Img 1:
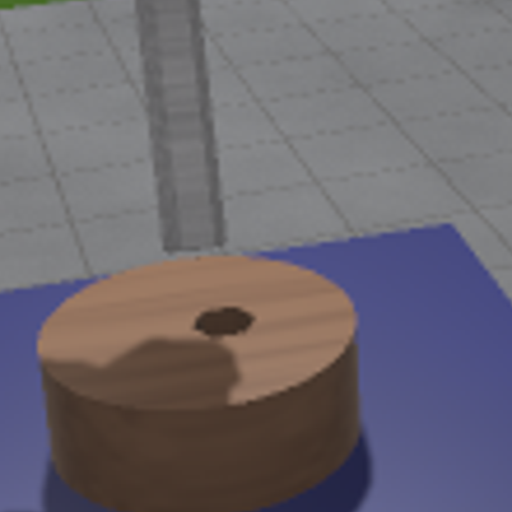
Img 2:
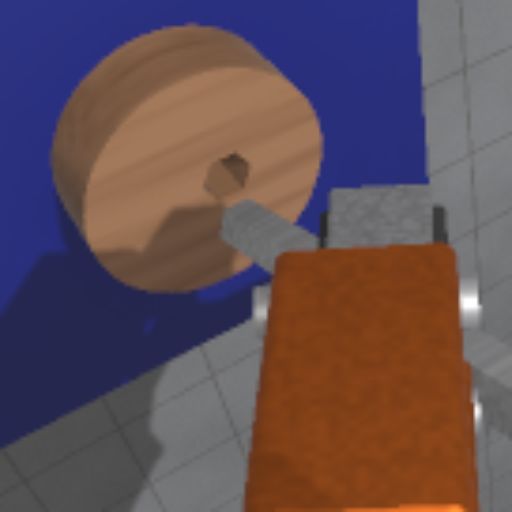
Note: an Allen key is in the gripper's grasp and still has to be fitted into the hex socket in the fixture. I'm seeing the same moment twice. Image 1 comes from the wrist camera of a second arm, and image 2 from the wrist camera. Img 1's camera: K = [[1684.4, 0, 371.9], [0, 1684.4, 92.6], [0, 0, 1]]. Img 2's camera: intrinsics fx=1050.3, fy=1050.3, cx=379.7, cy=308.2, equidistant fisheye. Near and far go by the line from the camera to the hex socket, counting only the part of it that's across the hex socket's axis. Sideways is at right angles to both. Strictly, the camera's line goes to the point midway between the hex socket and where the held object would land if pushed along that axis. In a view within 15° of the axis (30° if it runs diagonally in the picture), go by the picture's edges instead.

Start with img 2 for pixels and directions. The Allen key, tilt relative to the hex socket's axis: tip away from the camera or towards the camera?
away
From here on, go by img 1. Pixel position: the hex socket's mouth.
(224, 321)
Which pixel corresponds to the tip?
(195, 249)
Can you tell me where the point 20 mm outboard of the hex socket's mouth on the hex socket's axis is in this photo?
(213, 188)
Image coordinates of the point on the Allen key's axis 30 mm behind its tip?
(170, 27)
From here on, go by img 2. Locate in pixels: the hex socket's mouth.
(227, 176)
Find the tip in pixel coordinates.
(242, 224)
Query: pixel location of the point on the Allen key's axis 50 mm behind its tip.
(405, 326)
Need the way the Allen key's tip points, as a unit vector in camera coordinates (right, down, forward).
[-0.49, -0.31, 0.82]
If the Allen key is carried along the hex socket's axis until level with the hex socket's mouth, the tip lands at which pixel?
(210, 185)
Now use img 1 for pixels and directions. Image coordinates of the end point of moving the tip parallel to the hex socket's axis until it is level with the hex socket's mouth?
(202, 326)
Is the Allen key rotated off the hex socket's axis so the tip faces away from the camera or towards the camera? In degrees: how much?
towards, 21.7°
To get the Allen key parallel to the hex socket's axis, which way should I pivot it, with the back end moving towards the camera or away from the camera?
towards
